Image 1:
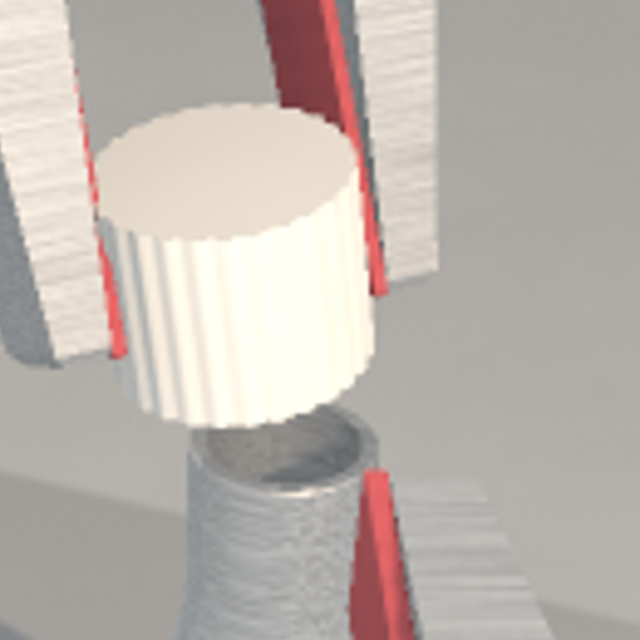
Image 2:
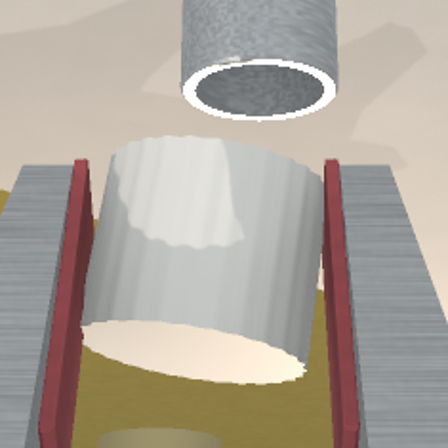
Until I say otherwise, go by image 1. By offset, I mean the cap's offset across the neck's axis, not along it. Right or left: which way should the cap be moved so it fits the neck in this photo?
right
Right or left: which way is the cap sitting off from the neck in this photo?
left
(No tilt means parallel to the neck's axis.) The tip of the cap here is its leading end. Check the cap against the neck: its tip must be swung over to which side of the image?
Left
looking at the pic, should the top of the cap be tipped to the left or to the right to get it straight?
right
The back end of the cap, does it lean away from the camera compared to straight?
No
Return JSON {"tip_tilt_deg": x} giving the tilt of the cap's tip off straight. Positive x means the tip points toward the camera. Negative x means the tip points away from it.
{"tip_tilt_deg": -5}
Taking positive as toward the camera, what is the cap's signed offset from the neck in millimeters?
+1.4 mm
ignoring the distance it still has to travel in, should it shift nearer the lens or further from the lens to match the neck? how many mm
further from the lens, 1.4 mm
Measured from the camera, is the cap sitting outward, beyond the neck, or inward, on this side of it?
Inward
